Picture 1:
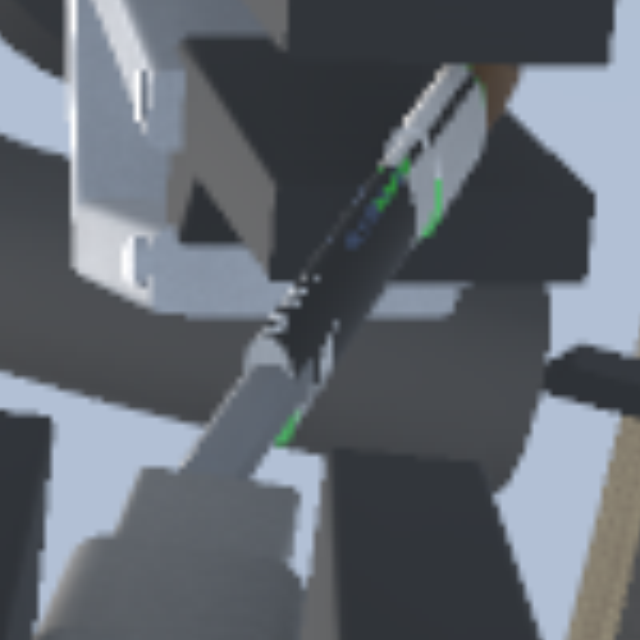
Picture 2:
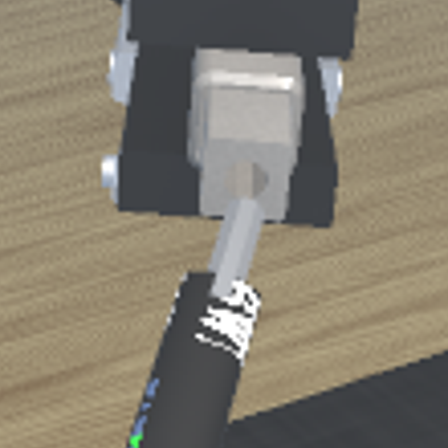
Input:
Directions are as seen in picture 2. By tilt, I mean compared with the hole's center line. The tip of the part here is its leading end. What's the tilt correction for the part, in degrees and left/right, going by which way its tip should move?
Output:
11° left
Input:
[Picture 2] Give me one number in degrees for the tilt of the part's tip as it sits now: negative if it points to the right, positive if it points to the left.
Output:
-11°
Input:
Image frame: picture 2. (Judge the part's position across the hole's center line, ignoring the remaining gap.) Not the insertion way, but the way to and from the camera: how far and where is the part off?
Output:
1 mm too close to the camera
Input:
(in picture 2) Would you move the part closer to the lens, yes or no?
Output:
No
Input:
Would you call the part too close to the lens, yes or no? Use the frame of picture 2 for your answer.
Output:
Yes
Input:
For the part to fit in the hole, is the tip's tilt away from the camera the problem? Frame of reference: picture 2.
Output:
No
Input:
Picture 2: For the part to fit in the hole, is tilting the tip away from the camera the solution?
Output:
Yes
